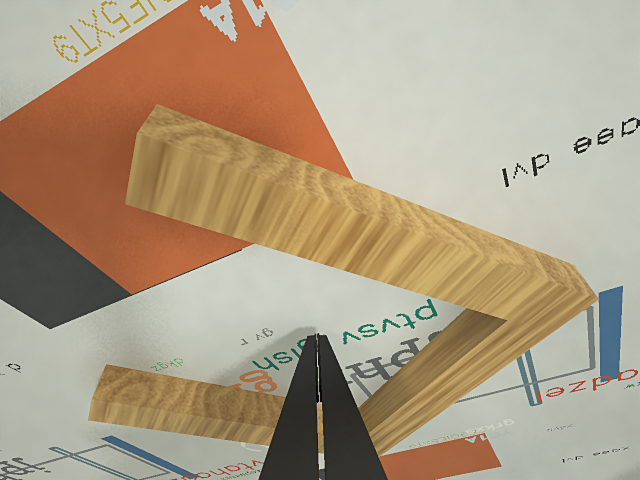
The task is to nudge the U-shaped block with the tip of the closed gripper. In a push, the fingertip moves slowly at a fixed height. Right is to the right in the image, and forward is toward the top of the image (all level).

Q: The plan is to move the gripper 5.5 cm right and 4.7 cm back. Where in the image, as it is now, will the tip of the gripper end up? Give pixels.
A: [442, 399]

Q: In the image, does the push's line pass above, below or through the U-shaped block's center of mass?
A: Through it

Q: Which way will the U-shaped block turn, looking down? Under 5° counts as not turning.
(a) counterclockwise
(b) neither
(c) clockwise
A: b

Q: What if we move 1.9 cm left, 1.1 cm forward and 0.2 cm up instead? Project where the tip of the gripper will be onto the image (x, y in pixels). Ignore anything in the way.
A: [259, 329]

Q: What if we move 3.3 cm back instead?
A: [317, 389]
